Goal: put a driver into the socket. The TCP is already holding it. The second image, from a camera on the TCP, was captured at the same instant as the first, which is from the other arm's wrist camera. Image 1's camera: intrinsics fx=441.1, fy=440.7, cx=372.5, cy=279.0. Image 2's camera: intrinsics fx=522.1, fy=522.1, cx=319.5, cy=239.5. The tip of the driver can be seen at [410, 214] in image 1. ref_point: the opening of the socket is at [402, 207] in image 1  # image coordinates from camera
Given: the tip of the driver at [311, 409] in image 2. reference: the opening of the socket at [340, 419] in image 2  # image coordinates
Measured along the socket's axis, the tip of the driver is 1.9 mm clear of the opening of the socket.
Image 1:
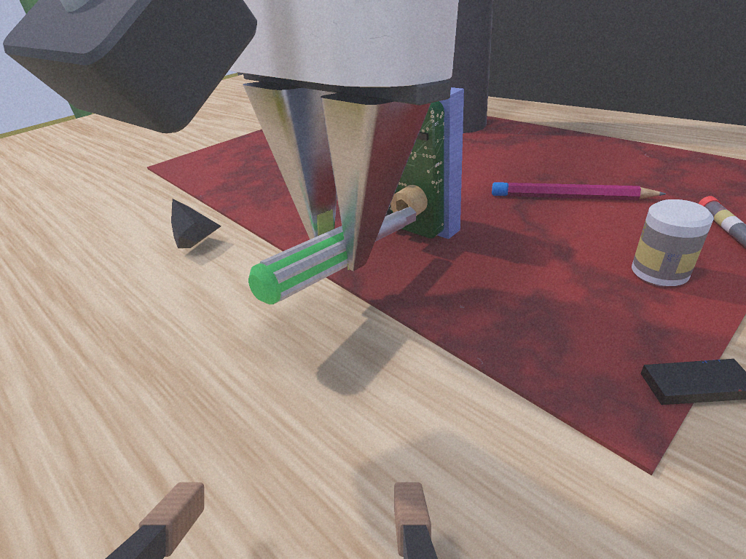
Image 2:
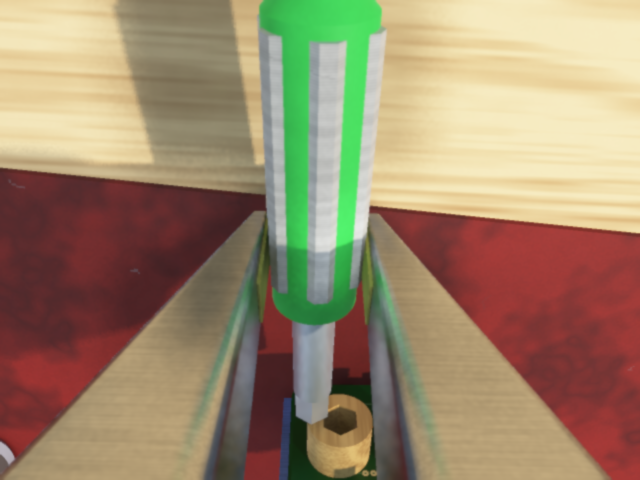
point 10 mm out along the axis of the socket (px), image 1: [391, 214]
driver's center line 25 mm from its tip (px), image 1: [381, 228]
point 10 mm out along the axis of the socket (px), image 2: [341, 393]
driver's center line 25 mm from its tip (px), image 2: [313, 348]
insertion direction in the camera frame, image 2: [-0.02, 0.85, 0.52]
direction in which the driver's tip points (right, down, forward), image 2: [-0.02, 0.78, 0.63]
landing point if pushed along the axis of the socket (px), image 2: [311, 414]
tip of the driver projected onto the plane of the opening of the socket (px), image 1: [412, 212]
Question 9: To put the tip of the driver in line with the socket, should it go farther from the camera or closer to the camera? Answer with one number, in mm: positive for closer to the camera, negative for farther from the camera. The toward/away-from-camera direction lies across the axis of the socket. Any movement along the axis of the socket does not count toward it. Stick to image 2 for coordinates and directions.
+1
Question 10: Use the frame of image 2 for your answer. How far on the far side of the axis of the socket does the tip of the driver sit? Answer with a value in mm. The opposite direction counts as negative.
+1
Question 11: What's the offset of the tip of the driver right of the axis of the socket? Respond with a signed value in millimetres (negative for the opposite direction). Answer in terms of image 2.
-8
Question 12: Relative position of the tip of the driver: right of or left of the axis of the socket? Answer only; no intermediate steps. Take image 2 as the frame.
left
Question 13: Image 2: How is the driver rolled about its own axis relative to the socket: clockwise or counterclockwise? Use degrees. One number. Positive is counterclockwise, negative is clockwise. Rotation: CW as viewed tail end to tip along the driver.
-0.9
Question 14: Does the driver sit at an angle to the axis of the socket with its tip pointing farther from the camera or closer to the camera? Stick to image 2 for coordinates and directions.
farther
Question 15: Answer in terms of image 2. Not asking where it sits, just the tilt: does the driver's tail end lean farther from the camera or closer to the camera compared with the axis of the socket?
closer
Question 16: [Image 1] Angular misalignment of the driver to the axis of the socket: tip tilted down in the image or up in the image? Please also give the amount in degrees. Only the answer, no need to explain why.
5.6° down
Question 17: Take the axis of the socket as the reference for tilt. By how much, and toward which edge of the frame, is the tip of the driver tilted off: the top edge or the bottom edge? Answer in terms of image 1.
5.6° toward the bottom edge
